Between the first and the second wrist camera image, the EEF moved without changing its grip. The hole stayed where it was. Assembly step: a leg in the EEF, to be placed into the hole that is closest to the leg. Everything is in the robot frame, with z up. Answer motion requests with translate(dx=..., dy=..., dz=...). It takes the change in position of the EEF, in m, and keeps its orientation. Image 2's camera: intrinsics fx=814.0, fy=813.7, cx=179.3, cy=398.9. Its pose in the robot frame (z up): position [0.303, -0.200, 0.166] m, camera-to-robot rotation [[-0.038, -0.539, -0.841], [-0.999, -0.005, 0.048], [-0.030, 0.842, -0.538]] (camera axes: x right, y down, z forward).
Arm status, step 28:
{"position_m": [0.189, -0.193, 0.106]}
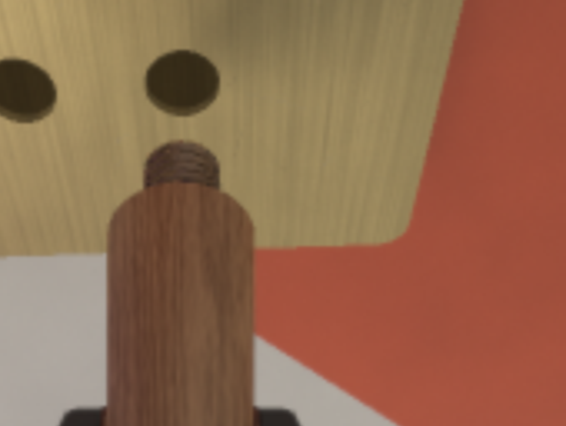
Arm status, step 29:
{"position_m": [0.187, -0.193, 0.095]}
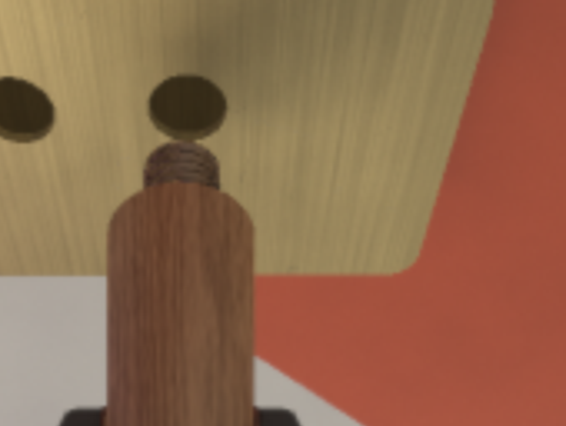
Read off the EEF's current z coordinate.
0.095

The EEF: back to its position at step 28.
translate(dx=0.002, dy=0.000, dz=0.011)
